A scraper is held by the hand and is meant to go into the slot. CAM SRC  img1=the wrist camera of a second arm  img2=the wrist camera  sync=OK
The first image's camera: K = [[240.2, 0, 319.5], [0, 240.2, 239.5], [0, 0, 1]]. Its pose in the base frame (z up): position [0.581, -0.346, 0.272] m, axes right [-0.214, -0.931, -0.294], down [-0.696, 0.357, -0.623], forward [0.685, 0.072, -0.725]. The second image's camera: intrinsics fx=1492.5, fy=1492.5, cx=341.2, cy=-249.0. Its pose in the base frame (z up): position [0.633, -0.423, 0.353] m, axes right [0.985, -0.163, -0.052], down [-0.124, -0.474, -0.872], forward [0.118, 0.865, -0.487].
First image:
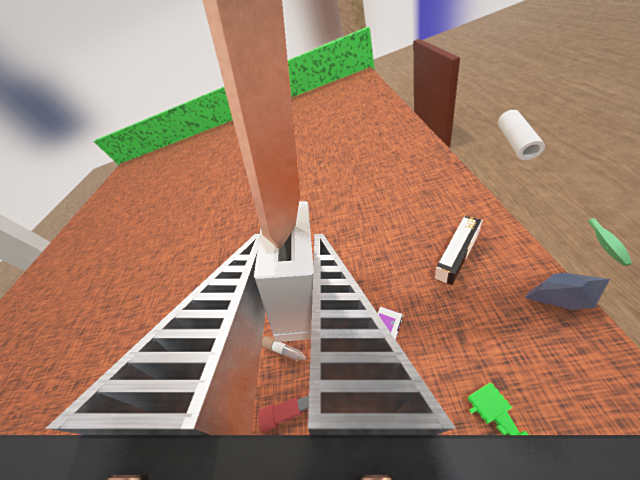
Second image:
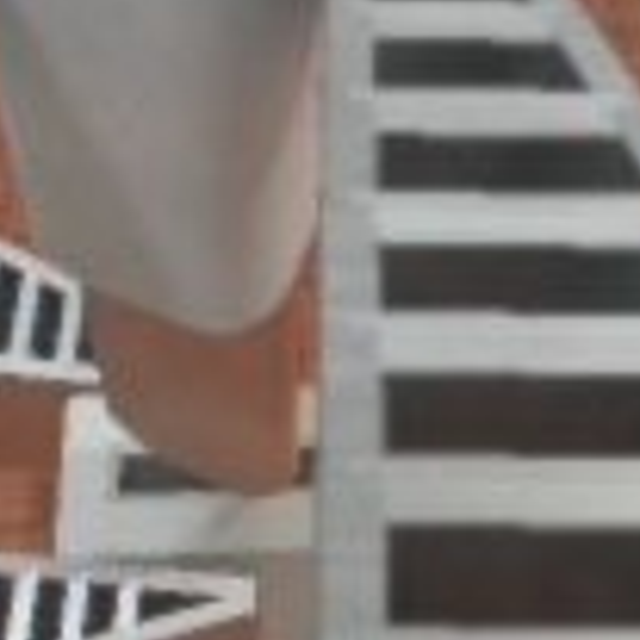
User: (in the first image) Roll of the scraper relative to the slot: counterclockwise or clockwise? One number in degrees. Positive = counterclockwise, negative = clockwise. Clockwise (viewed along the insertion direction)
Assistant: -24
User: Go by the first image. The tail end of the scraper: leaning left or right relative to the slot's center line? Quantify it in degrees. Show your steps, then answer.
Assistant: Tip at (286, 236)
30 mm back along its center line: (268, 120)
If it were straight, that would be at (271, 120)
The difference has a component of 3.0 px left
At about 5.37 px/mm, that's 3.0 / 5.37 = 0.6 mm
Its tail end leans asin(0.6 / 30) = 1° that way, so its tip points right
=> Left, 1°
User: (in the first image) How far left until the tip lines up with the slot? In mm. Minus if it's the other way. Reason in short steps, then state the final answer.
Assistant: Tip at (286, 236), slot at (285, 232)
Gap along the axis ≈ 0.2 mm
Pushed straight in, it lands at (287, 236)
Its miss has a component of 1.4 px right
Scale that way ≈ 3.62 px/mm
Offset = 1.4 / 3.62 = 0.4 mm
=> 0.4
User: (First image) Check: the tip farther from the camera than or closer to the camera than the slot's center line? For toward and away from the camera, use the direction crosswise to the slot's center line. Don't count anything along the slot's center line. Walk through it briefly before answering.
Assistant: The first image: tip at (286, 236), slot at (285, 232)
The second image: tip at (204, 473), slot at (222, 467)
Let g be the gap along the axis, d the offset away from the first image's camera, and s the offset to the right in the first image
s ≈ 0.4 mm
In the first image it looks -1.0 mm out along the axis: 0.74 g + 0.67 d = -1.0
In the second image it looks -1.7 mm across the axis (right is positive): 1.0 d - 0.03 s = -1.7
Solving: g = 0.2 mm, d = -1.7 mm
=> Closer
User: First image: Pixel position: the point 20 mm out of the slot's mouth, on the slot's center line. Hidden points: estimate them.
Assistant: (275, 166)
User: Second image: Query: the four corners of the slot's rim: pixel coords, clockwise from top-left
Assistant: (119, 451), (325, 443), (326, 483), (117, 491)
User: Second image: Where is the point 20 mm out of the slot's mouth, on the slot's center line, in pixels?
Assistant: (212, 385)
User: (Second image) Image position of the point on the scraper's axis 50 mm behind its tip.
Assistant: (174, 213)
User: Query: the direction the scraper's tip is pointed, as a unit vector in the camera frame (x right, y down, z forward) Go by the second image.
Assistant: [-0.02, 0.70, 0.71]
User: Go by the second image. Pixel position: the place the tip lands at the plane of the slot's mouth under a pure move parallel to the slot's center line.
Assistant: (204, 474)
